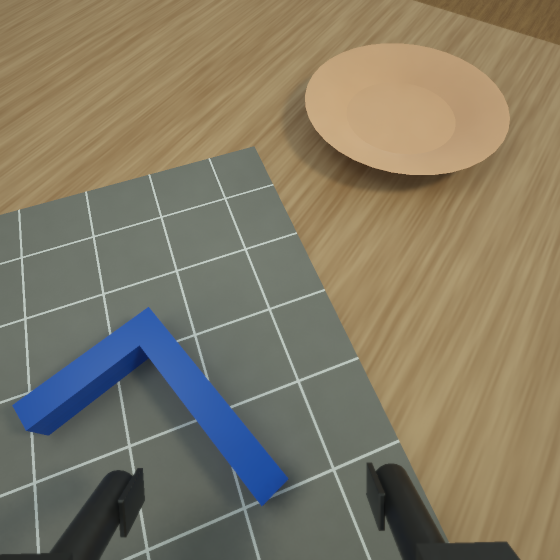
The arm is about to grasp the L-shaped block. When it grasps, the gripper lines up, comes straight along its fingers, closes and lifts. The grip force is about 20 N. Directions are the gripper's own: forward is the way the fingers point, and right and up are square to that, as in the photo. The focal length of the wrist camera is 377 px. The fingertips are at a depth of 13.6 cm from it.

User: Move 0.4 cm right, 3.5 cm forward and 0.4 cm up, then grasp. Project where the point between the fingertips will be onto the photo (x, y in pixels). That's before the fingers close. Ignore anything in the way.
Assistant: [267, 423]

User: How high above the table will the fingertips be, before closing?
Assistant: 1.2 cm

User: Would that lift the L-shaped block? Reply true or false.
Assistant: true

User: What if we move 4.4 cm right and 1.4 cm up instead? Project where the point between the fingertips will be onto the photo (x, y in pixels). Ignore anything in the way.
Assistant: [376, 442]

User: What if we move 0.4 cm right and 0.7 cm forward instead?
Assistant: [267, 468]

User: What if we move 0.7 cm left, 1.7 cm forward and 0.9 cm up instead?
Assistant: [239, 432]

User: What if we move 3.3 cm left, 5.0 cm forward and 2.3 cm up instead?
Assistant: [191, 371]
